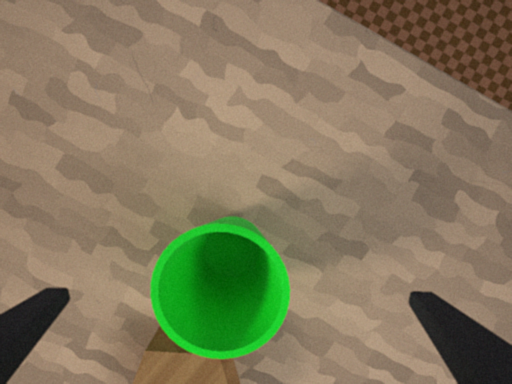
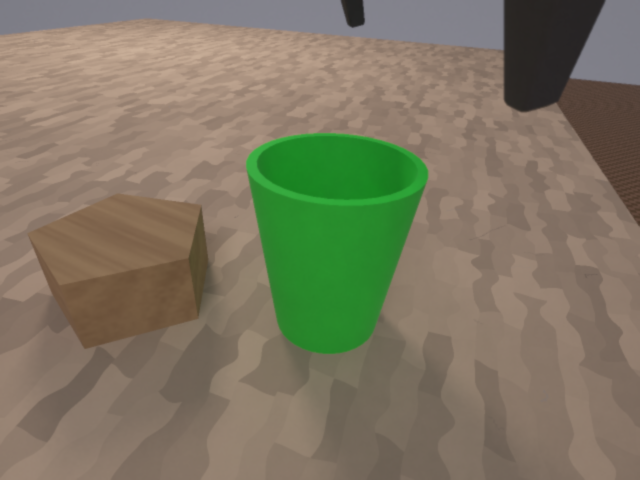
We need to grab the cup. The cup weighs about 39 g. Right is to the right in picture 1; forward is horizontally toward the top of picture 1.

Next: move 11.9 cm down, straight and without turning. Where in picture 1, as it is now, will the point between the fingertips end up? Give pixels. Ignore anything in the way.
[248, 222]

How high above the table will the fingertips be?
-1.2 cm

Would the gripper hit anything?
Yes.

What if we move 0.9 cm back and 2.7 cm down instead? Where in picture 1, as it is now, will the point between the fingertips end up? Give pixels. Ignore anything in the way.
[242, 289]

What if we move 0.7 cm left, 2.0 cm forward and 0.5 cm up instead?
[213, 236]

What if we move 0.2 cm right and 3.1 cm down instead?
[247, 264]

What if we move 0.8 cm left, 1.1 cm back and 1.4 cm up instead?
[206, 356]
